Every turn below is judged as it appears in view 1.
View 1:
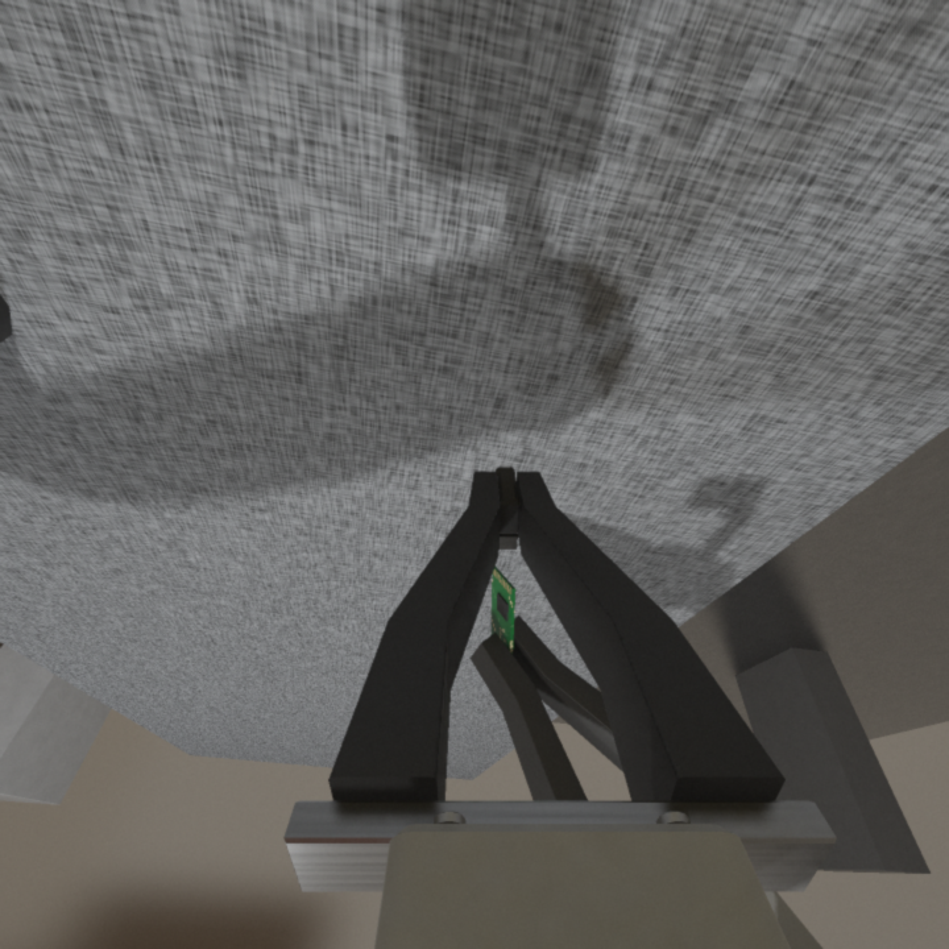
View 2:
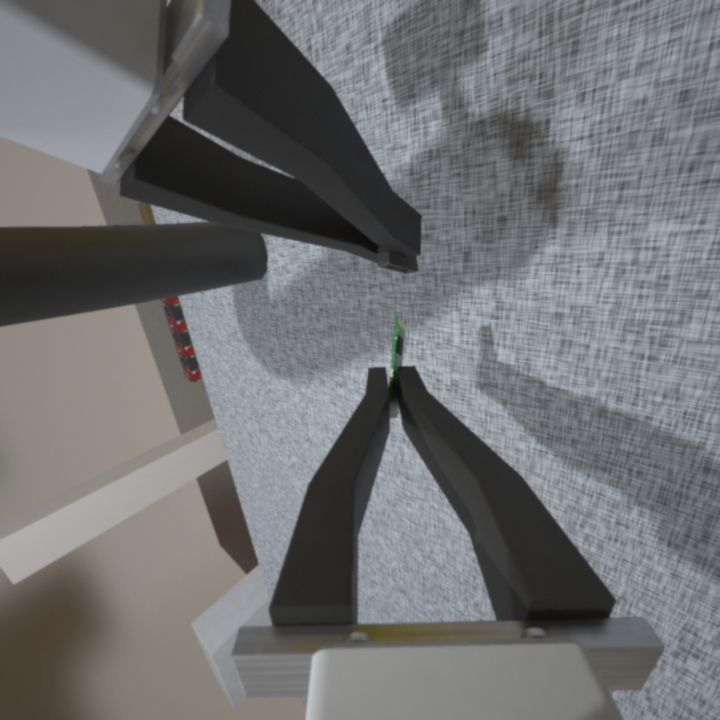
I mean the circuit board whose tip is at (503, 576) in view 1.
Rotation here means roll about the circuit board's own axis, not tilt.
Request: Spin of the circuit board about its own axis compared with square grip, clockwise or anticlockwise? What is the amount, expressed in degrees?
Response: 17° clockwise
